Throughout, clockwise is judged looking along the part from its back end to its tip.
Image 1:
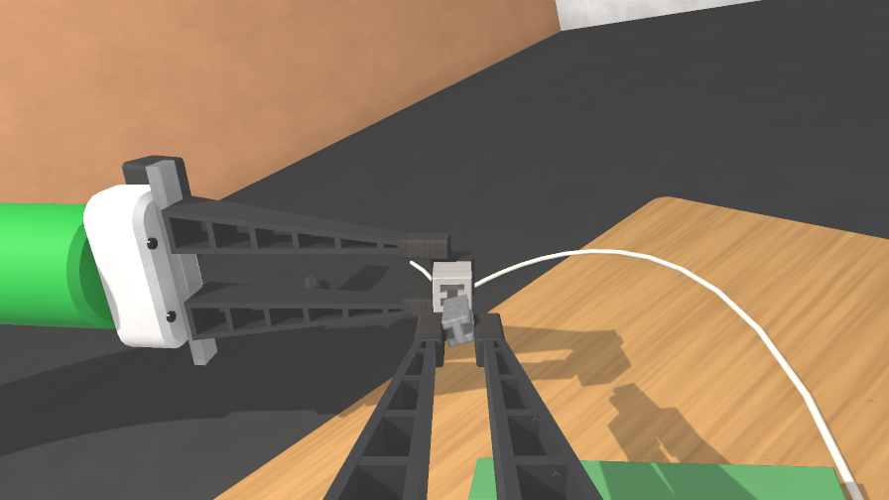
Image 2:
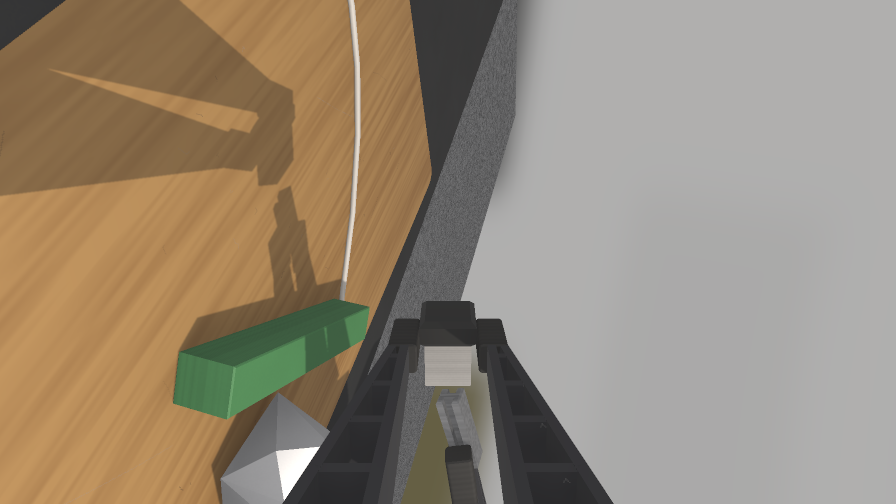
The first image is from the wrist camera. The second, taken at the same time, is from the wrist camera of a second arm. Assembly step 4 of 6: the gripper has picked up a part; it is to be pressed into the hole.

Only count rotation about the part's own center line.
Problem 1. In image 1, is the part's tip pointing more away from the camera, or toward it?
Away
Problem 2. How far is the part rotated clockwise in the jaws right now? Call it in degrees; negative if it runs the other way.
-16
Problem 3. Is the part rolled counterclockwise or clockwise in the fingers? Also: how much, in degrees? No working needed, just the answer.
16° counterclockwise
